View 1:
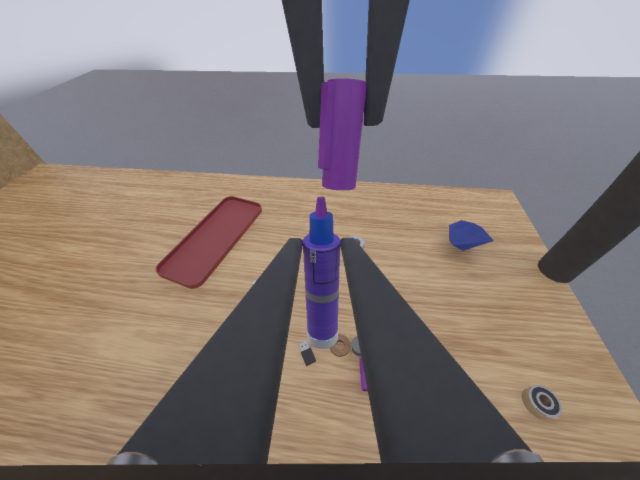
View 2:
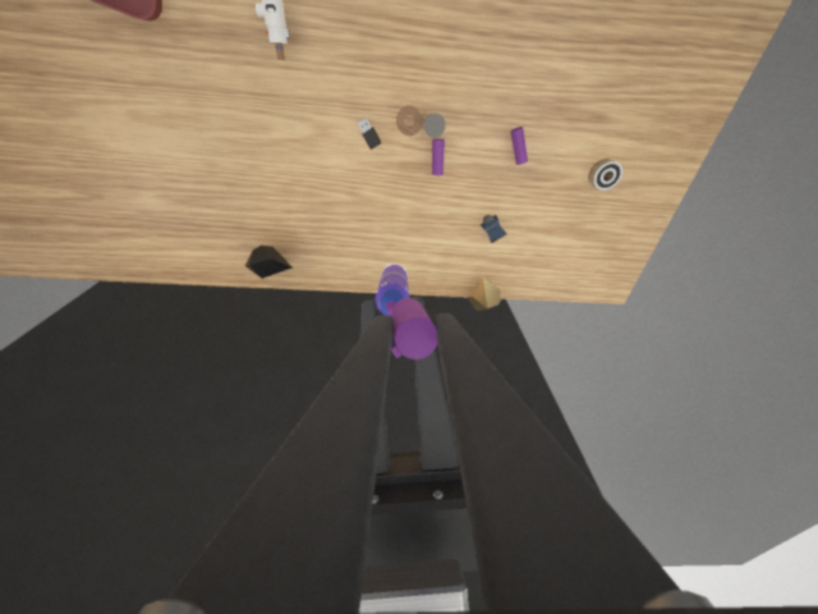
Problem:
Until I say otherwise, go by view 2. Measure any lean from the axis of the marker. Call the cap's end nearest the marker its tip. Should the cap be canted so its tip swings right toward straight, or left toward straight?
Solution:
Right
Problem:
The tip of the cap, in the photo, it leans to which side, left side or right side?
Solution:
left
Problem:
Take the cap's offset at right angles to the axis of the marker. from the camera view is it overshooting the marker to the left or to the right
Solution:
to the right
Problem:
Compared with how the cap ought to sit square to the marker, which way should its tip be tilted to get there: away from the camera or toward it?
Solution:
Toward it
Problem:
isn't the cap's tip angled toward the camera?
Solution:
no
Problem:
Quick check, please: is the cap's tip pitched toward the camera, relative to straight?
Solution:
No
